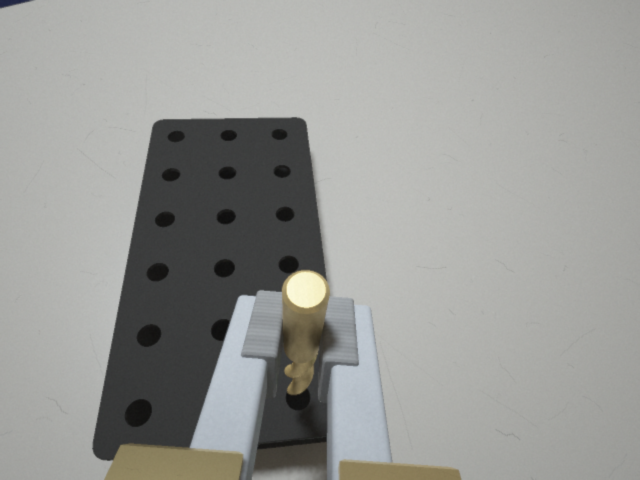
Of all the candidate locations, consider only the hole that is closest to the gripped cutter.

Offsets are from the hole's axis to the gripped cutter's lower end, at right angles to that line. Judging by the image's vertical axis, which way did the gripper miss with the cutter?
Up
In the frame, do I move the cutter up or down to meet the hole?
down
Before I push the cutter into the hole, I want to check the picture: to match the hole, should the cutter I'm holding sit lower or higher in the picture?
lower
